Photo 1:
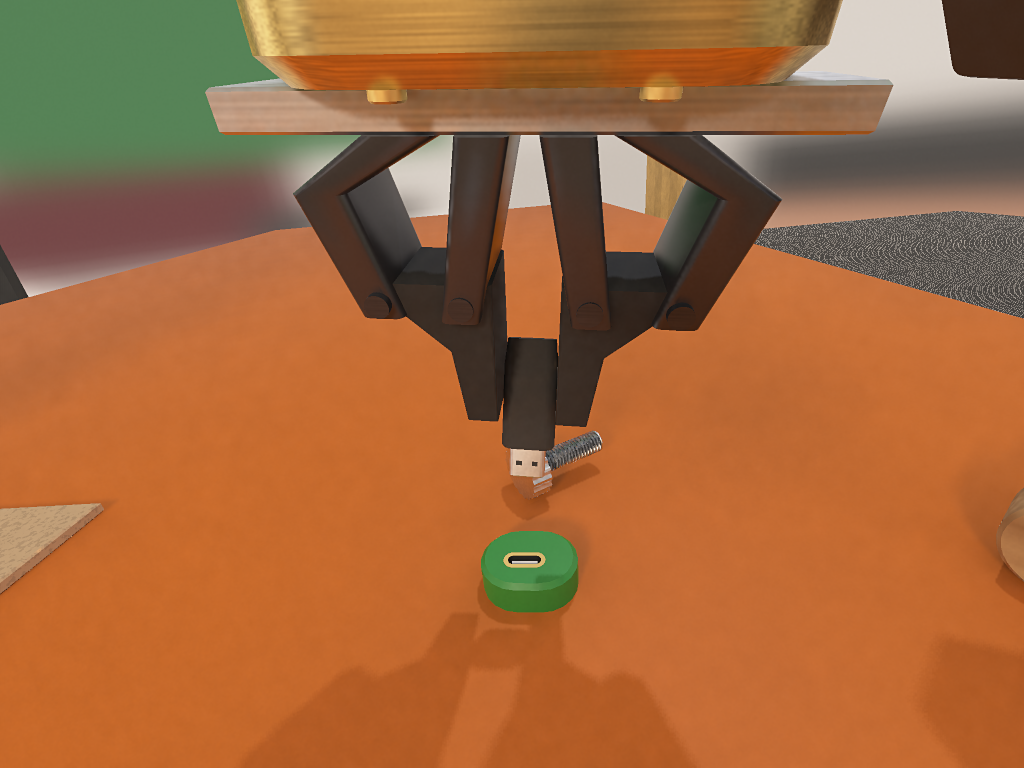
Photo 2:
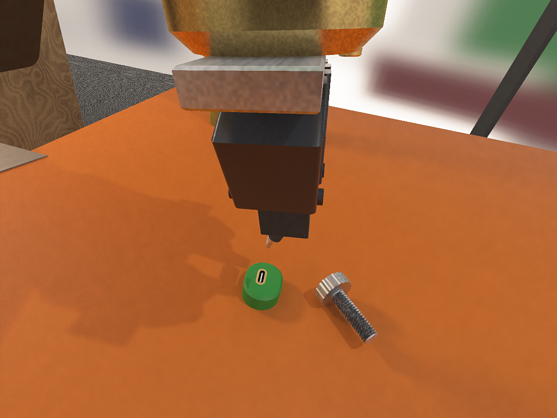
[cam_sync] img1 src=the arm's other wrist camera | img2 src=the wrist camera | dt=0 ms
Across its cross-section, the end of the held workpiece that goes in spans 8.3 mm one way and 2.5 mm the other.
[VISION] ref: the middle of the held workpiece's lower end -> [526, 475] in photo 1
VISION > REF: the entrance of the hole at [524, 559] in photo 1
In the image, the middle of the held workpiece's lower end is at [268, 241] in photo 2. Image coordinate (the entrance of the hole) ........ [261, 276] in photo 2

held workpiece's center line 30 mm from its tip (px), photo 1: [532, 347]
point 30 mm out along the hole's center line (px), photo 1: [514, 464]
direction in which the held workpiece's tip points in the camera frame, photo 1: [-0.04, 0.99, 0.15]
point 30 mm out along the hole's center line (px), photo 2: [270, 233]
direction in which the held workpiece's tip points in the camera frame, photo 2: [-0.46, 0.66, 0.59]
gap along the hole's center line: 26.8 mm
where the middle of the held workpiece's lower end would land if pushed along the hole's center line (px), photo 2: [260, 280]
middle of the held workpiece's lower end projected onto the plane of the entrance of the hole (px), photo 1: [534, 559]

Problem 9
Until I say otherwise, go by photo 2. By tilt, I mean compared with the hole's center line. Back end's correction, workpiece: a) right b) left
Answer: b

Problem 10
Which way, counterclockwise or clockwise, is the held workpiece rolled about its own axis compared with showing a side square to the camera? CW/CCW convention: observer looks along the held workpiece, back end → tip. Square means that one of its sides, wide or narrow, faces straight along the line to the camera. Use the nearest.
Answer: counterclockwise

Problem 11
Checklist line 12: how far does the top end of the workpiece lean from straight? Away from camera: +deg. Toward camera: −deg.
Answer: -5.8°

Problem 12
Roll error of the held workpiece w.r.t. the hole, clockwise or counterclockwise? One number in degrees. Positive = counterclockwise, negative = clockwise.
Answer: -1.1

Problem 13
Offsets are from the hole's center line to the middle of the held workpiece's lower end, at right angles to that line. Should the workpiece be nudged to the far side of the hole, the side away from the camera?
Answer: Yes
